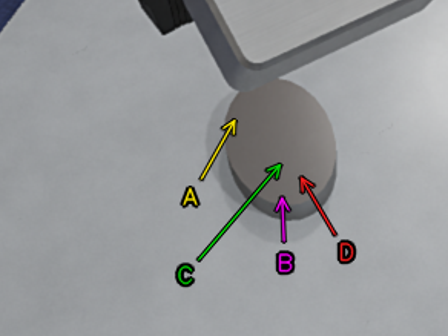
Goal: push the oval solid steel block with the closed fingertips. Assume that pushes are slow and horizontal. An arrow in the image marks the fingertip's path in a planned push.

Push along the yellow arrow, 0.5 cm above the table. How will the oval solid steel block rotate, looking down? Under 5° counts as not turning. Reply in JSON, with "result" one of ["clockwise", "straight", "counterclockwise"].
{"result": "clockwise"}
